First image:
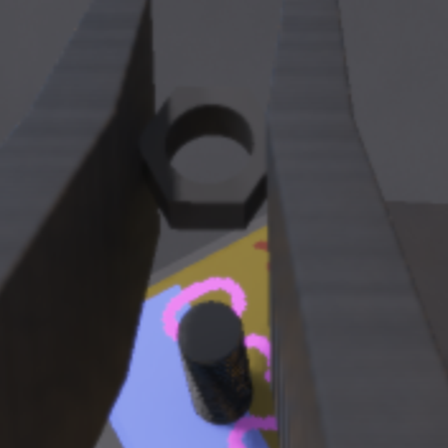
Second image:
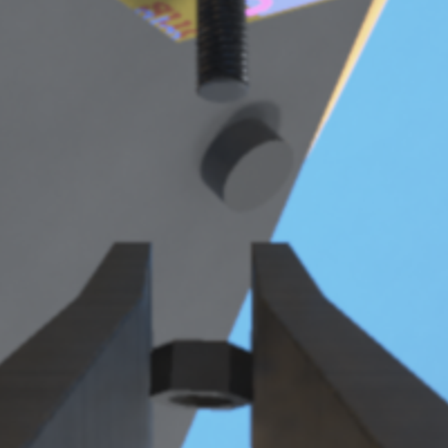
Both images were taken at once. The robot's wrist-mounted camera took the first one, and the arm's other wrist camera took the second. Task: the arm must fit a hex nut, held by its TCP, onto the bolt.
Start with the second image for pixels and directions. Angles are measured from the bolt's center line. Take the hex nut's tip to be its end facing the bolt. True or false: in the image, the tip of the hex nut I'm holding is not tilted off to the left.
True

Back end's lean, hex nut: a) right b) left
b

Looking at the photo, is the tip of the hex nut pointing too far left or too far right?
It's pointing too far right.

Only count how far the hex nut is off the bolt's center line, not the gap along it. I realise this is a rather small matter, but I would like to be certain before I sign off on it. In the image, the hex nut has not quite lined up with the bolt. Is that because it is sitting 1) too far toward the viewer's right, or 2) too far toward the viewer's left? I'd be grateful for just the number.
2

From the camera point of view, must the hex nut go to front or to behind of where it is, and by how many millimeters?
To front, 1 mm
